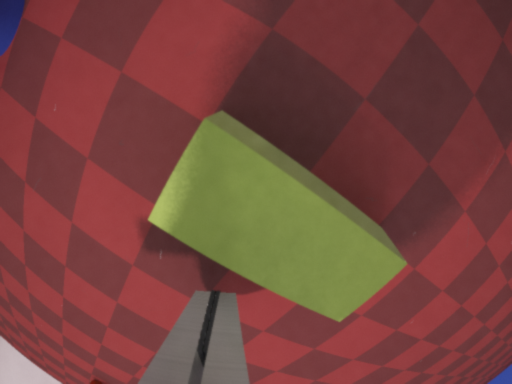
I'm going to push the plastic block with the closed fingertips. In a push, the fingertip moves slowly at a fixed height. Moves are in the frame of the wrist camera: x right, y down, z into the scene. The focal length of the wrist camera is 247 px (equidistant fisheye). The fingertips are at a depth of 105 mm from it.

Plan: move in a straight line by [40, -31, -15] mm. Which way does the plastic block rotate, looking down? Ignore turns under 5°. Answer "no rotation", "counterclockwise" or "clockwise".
counterclockwise

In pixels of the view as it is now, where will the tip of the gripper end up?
[316, 241]

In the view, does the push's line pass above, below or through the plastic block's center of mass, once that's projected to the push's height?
Below it

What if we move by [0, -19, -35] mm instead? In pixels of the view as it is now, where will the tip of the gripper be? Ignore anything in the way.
[198, 293]
